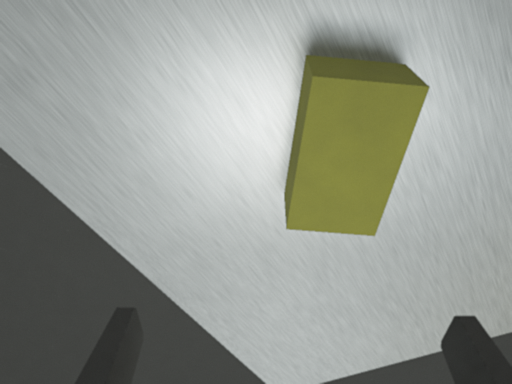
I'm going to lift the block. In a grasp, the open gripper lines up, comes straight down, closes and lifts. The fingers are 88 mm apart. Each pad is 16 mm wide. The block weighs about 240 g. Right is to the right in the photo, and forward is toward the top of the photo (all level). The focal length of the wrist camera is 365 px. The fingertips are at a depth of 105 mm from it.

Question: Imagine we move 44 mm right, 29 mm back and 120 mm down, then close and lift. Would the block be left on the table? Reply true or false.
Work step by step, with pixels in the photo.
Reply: Open fingertips: (278, 178) and (426, 180)
Their height above the table: 47 mm
Way in: clear.
Between the pads: nothing. They close 6 mm short of it.
Answer: true

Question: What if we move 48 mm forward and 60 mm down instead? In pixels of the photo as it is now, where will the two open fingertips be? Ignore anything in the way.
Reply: (163, 87) and (418, 91)
